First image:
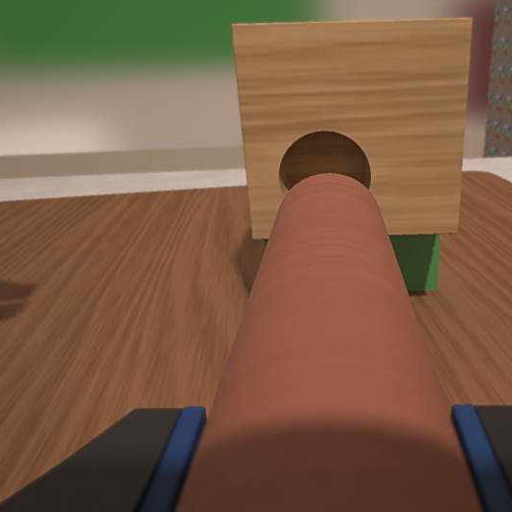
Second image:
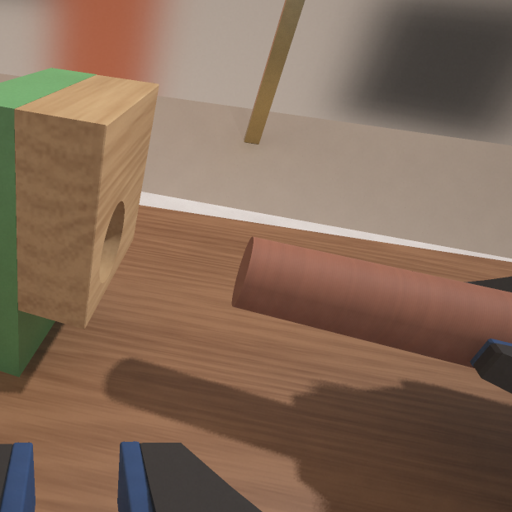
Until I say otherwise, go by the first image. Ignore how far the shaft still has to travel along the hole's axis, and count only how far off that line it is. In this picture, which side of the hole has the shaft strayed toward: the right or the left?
It has strayed toward the right.
